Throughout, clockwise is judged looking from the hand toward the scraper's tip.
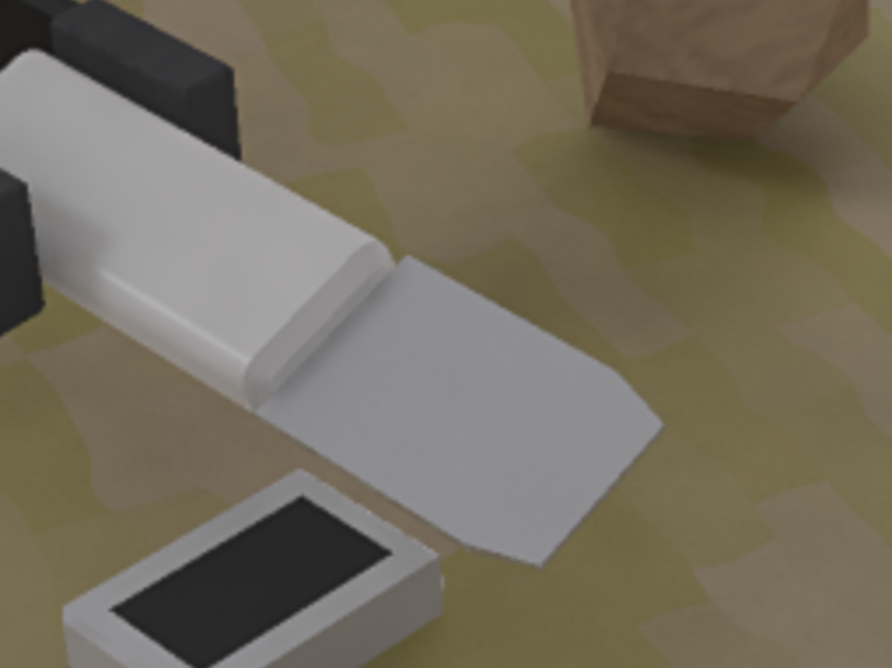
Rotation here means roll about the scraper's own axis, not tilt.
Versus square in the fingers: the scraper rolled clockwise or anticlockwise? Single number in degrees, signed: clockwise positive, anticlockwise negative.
20

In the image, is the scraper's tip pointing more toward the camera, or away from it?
Toward
